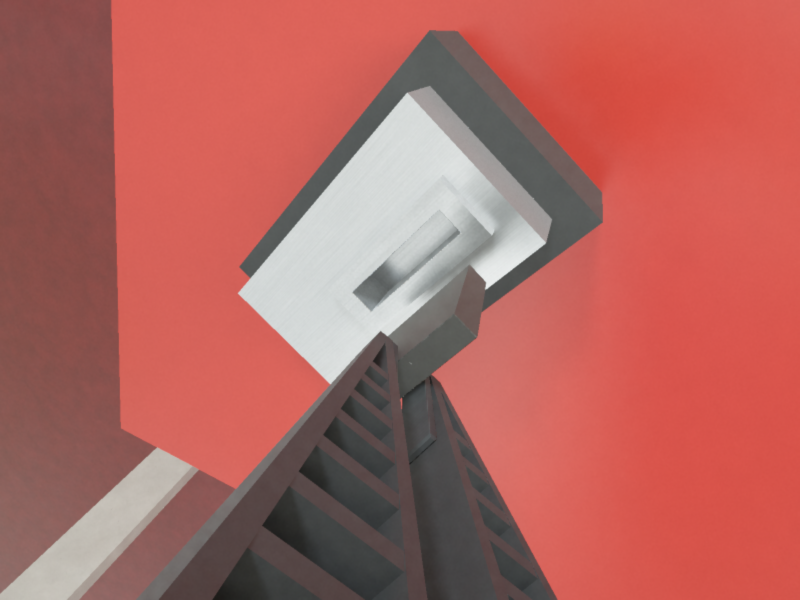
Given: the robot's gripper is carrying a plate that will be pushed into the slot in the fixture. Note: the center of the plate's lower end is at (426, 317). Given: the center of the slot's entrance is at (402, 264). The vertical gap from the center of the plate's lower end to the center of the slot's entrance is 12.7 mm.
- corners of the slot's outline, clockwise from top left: (351, 292), (439, 210), (460, 233), (371, 312)
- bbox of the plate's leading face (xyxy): [371, 264, 486, 365]
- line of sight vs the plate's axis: 22°
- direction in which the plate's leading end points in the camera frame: [0.20, -0.31, 0.93]
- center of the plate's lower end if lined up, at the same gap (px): (388, 281)
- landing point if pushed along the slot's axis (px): (438, 298)

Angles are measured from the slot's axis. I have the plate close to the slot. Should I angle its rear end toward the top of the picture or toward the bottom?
Bottom

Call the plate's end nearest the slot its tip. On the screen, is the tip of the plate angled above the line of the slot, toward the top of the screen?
No

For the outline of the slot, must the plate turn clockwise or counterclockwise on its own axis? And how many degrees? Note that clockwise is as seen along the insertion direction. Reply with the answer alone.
0°

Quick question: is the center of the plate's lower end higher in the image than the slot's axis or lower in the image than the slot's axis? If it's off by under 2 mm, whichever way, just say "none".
lower

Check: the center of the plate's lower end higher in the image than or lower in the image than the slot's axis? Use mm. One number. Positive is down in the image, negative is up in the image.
10

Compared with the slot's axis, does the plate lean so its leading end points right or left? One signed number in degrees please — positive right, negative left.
-7
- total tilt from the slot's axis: 11°
